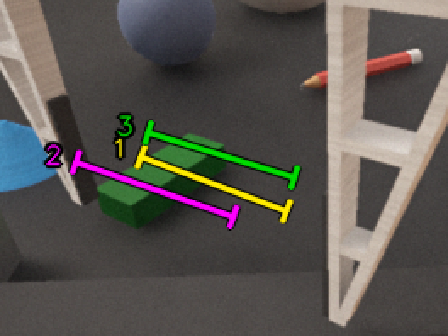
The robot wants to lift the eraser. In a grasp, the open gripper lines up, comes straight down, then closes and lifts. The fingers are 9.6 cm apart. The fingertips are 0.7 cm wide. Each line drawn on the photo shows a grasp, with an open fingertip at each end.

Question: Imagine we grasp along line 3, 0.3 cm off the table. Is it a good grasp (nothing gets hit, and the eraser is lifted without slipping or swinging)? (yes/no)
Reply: no
